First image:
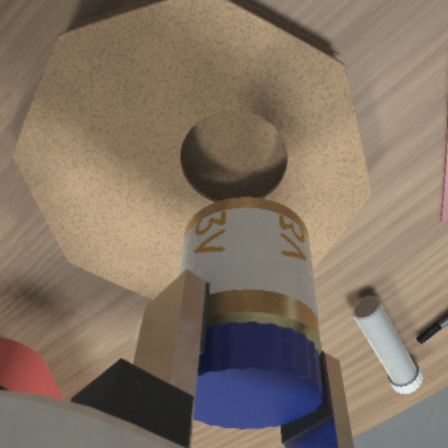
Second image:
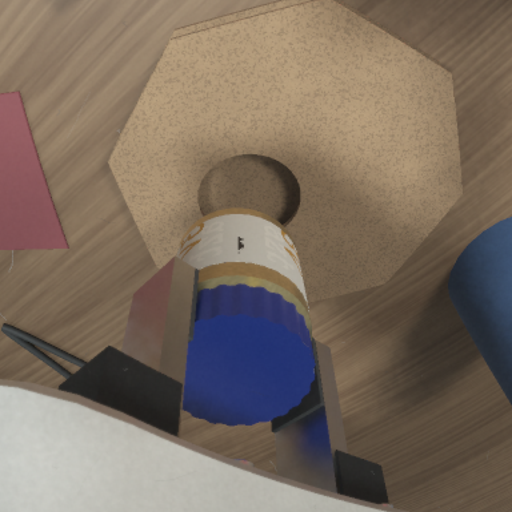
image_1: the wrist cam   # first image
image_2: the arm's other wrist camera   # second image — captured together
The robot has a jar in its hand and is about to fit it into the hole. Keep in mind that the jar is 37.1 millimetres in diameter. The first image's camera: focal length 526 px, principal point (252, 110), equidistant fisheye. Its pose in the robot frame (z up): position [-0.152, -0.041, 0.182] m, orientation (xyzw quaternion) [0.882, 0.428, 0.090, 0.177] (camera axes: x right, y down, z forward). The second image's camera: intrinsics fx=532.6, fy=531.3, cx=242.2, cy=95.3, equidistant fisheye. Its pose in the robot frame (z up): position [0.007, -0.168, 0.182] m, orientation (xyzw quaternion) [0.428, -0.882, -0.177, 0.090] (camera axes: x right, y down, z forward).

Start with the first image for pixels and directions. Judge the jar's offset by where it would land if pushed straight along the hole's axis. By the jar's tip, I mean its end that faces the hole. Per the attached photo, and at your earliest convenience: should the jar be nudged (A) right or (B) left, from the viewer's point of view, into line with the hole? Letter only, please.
B
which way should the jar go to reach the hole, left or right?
left
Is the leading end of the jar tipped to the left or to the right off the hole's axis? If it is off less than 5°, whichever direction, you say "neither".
neither
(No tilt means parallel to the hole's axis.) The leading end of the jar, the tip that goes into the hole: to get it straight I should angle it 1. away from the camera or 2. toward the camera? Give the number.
1
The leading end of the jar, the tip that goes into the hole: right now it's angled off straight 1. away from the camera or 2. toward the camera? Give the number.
2
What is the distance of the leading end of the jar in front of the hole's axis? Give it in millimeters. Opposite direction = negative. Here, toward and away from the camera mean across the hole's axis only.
-4.4
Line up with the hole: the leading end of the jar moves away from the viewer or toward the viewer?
Toward
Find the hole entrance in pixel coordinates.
(233, 160)
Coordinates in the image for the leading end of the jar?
(246, 237)
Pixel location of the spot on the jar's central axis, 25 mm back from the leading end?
(246, 305)
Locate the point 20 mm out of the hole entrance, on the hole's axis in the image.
(232, 189)
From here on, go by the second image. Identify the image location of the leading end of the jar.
(237, 259)
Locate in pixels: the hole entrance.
(249, 198)
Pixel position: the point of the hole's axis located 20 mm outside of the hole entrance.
(250, 230)
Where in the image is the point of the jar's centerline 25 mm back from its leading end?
(236, 304)
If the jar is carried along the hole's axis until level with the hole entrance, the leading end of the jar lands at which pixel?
(237, 188)
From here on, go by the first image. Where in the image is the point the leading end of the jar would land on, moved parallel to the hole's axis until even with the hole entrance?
(246, 171)
